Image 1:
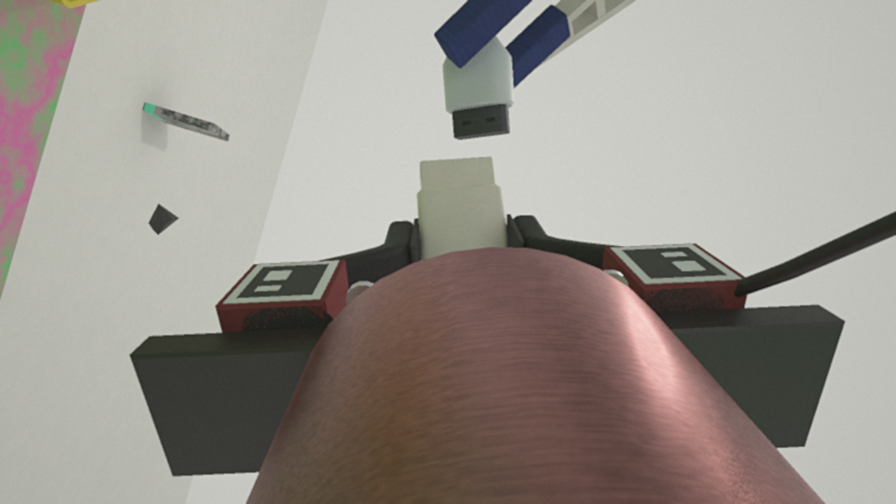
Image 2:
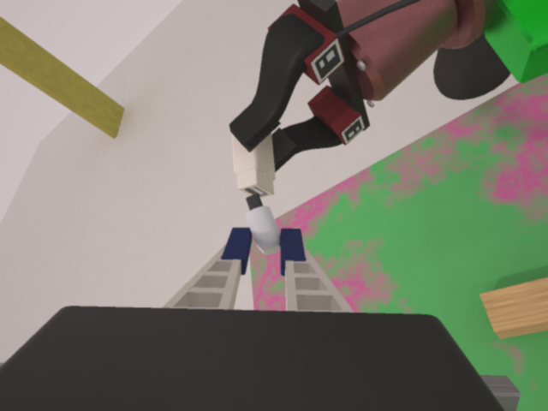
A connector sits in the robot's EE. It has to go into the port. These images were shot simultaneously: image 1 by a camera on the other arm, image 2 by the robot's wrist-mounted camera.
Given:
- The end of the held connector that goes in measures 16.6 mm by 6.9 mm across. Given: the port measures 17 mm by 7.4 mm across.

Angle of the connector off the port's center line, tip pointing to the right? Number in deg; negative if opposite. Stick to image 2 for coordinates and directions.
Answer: -15

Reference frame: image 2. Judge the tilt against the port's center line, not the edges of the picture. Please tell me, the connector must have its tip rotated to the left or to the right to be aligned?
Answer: To the right.

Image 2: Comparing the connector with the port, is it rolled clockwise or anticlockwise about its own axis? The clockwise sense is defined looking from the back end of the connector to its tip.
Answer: Clockwise

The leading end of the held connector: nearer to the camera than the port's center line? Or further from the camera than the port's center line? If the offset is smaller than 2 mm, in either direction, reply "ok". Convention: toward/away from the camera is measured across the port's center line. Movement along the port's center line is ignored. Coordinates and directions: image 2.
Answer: Nearer

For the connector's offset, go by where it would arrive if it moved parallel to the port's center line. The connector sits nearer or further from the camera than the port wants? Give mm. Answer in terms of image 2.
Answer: Nearer, 8.9 mm.

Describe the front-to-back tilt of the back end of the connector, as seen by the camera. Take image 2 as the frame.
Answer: Leaning toward the camera

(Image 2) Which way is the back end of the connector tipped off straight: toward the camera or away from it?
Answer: The back end is tipped toward the camera.

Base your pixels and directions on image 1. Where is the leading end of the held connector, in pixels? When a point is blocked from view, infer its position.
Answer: [481, 135]

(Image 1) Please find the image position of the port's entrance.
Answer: [454, 165]

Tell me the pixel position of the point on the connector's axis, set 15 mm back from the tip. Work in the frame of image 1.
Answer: [478, 84]

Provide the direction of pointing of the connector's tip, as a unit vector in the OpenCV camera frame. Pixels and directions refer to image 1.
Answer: [0.08, 0.99, 0.08]

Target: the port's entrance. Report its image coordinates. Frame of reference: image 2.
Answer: [256, 192]

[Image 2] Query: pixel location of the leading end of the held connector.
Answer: [253, 201]

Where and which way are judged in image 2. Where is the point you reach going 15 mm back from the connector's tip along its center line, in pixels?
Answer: [263, 227]

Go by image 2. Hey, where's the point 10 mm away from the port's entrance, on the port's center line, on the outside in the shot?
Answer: [258, 209]

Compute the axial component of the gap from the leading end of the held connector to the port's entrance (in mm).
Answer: 8.1 mm

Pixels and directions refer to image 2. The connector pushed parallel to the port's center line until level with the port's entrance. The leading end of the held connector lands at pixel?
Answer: [252, 186]

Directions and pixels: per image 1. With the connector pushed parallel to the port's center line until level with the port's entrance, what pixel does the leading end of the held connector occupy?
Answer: [484, 161]
